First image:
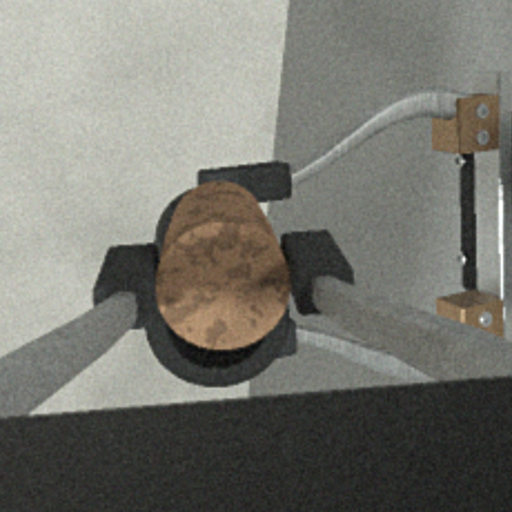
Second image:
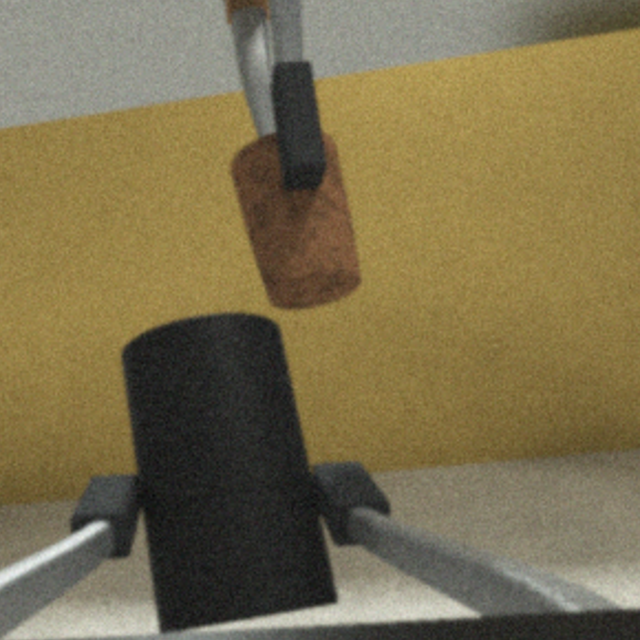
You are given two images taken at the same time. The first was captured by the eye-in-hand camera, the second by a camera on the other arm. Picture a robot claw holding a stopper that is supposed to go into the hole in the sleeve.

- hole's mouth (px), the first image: (217, 321)
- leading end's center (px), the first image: (218, 225)
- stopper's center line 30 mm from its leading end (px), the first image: (222, 281)
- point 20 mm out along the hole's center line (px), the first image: (220, 364)
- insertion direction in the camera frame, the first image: [-0.04, -0.17, 0.98]
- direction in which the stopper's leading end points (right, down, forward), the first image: [-0.03, -0.18, 0.98]
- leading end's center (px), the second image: (314, 291)
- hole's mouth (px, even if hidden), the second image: (200, 343)
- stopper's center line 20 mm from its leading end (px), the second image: (294, 208)
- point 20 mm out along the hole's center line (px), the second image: (185, 256)
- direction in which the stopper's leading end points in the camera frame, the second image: [0.17, 0.92, -0.36]
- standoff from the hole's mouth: 6.9 mm
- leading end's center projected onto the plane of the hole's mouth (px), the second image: (322, 321)
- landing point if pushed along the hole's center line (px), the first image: (217, 214)

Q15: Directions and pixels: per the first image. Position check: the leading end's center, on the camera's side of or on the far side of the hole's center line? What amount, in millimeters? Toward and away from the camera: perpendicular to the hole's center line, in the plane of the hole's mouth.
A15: camera's side, 25.4 mm

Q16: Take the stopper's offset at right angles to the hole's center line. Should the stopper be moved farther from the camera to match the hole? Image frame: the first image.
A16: Yes

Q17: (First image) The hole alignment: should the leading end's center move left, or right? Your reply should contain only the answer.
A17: left

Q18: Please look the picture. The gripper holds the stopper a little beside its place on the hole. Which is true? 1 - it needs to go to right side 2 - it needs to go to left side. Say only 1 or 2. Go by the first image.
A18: 2

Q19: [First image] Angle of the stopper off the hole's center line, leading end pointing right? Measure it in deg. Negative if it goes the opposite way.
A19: 0
